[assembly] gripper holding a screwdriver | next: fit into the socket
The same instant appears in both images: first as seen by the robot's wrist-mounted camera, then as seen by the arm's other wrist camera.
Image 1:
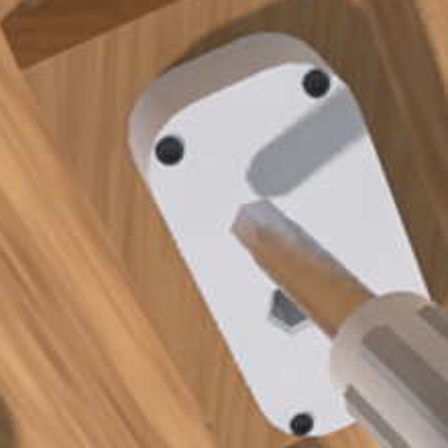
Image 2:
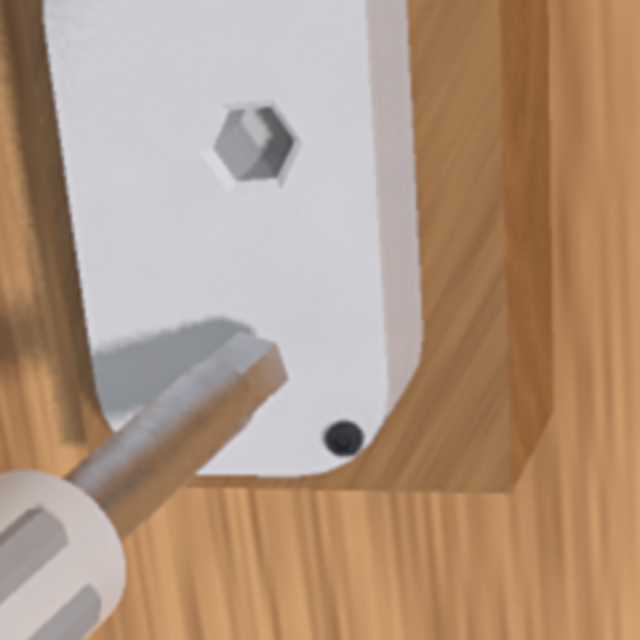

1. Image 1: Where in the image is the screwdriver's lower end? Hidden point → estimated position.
(255, 223)

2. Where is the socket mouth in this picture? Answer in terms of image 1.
(296, 305)

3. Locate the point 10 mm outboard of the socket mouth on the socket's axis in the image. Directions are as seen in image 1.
(313, 331)

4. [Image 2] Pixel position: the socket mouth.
(250, 147)

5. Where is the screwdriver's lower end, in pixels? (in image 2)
(253, 366)

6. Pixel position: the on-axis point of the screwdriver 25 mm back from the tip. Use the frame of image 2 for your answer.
(156, 453)

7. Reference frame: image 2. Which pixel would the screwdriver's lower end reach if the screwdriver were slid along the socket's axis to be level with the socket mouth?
(278, 335)

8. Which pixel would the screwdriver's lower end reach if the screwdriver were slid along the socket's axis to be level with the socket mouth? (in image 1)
(240, 200)

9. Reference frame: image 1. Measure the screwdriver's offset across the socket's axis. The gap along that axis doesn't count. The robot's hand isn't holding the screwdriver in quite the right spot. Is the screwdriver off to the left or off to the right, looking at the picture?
It's off to the left.

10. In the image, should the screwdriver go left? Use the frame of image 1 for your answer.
No

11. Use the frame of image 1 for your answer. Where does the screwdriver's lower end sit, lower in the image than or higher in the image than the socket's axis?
higher

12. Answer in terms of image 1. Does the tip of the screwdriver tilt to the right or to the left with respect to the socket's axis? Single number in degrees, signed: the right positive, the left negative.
-7

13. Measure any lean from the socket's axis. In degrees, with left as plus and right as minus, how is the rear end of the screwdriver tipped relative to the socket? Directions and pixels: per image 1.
-7°

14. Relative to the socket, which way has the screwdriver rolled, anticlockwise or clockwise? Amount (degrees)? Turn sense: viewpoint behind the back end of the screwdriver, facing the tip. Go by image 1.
17 deg clockwise

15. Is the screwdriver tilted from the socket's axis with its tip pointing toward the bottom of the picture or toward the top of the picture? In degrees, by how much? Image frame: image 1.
1 deg down

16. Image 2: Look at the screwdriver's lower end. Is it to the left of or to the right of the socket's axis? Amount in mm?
8.0 mm right
